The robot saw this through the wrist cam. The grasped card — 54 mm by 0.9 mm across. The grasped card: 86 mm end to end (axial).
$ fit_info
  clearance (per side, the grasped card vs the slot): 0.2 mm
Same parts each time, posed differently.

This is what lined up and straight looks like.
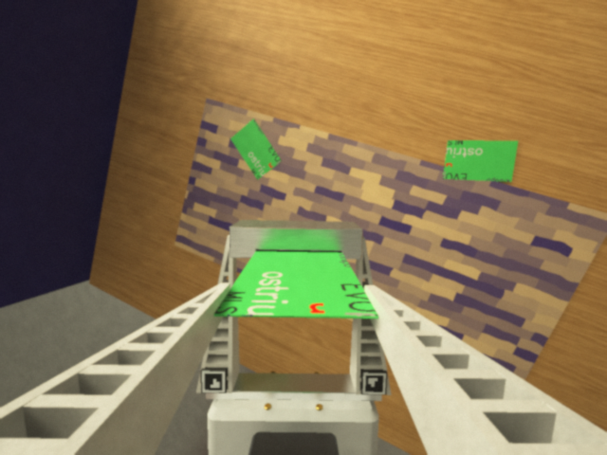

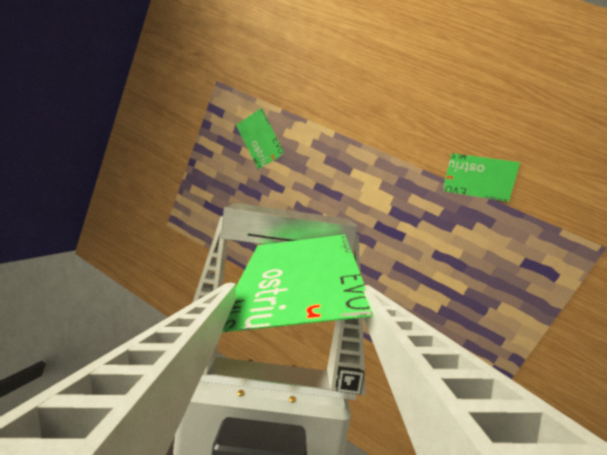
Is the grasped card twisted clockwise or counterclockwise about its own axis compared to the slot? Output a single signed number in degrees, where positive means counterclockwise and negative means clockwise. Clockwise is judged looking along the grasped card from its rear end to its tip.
16
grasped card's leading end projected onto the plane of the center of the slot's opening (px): (301, 239)

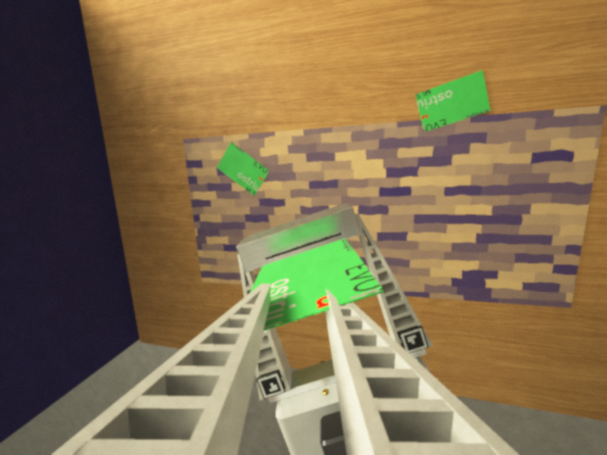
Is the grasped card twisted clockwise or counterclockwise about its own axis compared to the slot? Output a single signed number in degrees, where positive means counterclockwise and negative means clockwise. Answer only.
0
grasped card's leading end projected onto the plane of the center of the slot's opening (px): (303, 246)

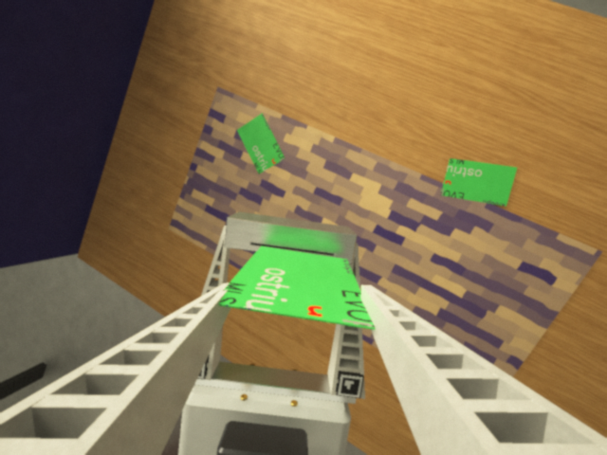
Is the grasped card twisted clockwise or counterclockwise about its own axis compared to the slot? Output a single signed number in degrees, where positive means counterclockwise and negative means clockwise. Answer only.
0
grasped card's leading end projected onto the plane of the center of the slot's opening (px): (303, 250)

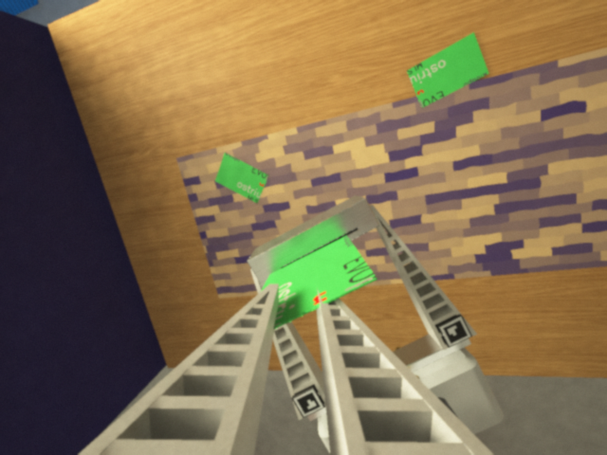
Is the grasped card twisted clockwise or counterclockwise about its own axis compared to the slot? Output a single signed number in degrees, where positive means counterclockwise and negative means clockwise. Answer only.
-1
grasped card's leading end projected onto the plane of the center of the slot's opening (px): (308, 254)

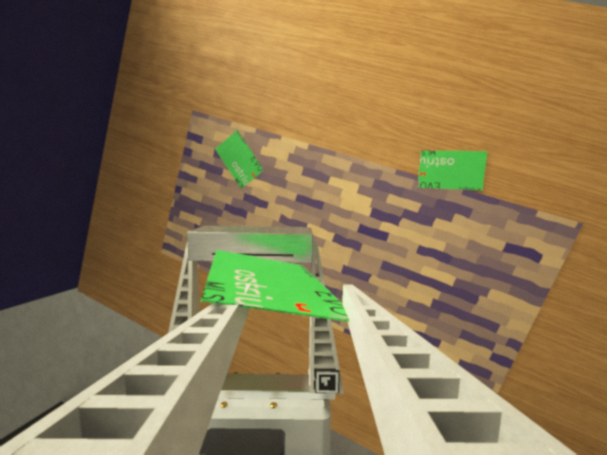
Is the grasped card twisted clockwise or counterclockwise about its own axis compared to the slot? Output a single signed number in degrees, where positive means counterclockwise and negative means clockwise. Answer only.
-13
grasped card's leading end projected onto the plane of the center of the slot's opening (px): (264, 253)

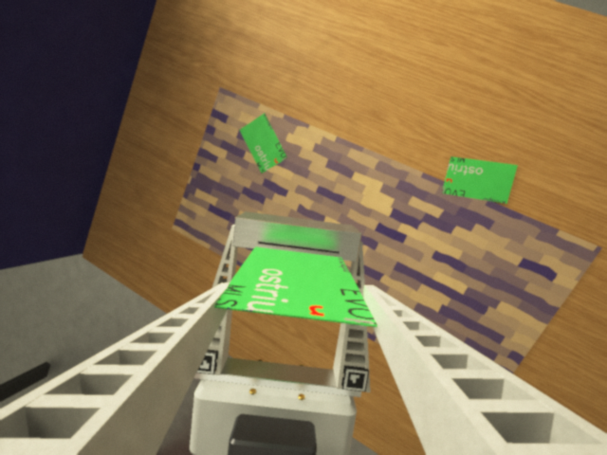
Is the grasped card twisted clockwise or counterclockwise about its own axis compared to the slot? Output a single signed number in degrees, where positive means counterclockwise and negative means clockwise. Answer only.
0
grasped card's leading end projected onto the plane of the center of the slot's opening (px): (299, 248)

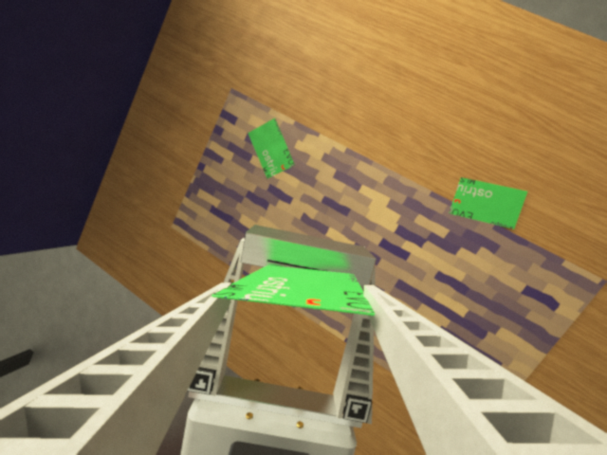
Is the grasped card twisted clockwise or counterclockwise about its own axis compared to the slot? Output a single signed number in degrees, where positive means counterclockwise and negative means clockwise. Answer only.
7
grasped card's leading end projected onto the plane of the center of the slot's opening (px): (309, 268)
